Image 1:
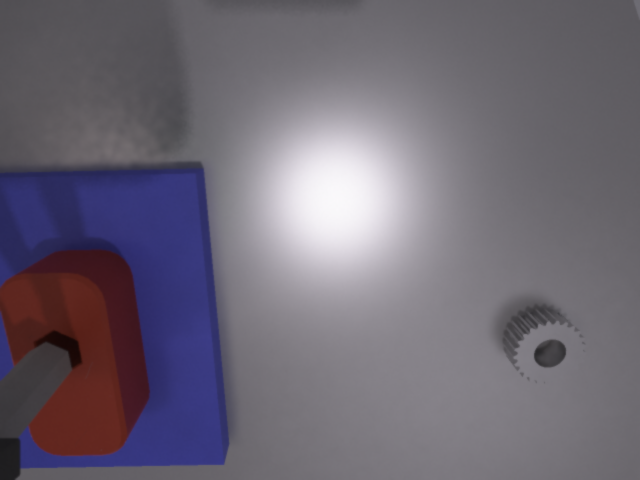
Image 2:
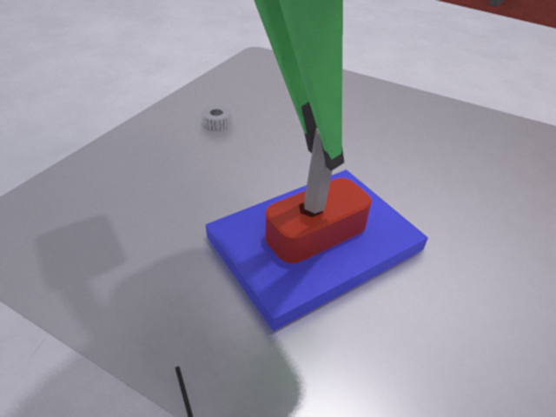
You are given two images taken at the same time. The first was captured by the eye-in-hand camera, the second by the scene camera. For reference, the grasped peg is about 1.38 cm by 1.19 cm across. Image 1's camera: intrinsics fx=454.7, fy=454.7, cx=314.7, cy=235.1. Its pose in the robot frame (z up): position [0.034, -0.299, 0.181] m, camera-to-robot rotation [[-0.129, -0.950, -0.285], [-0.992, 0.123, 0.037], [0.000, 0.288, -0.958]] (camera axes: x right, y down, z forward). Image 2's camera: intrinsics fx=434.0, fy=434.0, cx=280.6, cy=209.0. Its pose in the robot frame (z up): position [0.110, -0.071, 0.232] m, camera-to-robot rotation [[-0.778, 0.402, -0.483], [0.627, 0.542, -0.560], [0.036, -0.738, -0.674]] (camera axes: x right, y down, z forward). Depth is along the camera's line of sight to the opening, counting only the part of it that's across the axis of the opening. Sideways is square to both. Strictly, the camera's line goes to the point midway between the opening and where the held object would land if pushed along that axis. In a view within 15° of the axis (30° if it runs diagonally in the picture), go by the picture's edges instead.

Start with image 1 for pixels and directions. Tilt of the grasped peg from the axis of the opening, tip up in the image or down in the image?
Up
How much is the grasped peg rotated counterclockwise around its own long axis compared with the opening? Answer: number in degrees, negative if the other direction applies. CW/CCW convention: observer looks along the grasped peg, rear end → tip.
-1.3
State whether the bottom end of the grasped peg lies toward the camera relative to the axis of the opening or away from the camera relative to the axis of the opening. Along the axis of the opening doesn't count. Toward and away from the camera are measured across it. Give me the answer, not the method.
Away
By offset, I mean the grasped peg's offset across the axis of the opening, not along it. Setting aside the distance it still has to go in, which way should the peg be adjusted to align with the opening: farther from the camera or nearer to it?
Nearer
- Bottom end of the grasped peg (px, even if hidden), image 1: (51, 359)
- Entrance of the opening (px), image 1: (58, 352)
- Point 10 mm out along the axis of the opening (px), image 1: (39, 370)
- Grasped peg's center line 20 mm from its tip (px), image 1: (11, 404)
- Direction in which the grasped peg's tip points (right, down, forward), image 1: [0.00, -0.35, 0.94]
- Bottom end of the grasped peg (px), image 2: (313, 206)
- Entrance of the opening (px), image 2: (310, 208)
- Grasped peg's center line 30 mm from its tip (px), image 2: (321, 165)
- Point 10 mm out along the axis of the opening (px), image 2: (312, 195)
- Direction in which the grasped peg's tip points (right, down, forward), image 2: [-0.09, 0.76, 0.64]
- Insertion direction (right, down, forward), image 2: [-0.04, 0.74, 0.67]
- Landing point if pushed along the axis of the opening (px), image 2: (313, 208)
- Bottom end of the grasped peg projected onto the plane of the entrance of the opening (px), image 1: (55, 356)
